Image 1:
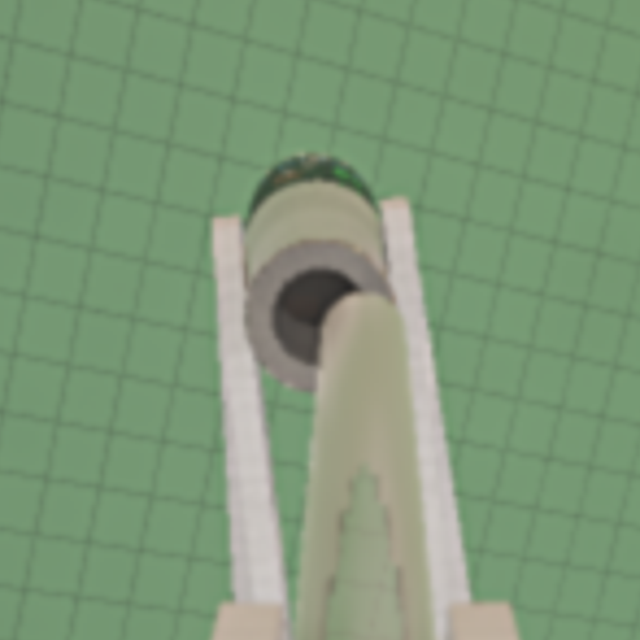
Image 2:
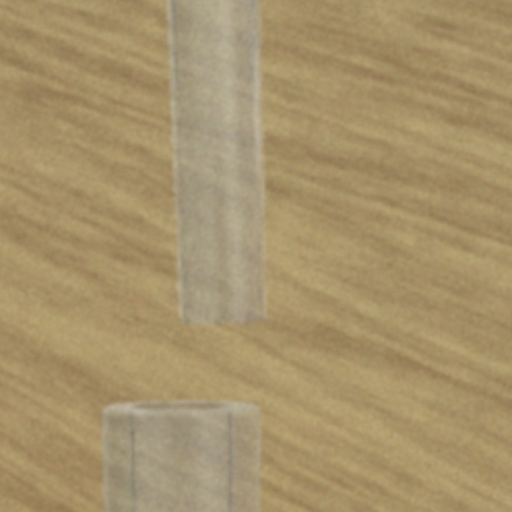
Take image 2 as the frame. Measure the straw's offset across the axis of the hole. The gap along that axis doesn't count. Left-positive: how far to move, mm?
4.3 mm

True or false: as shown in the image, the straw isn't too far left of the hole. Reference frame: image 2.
True

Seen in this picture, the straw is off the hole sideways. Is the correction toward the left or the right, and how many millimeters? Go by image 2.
Toward the left, 4.3 mm

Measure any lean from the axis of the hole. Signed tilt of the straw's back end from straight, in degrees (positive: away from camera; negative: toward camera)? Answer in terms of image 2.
-2°

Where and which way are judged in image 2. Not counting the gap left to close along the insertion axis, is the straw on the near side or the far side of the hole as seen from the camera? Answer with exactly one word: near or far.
near

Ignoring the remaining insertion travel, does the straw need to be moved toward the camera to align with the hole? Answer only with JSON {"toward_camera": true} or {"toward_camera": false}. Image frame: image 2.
{"toward_camera": false}

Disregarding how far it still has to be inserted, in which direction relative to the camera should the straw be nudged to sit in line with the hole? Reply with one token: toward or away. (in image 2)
away

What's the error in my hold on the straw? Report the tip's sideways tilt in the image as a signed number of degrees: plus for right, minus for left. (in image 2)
2°
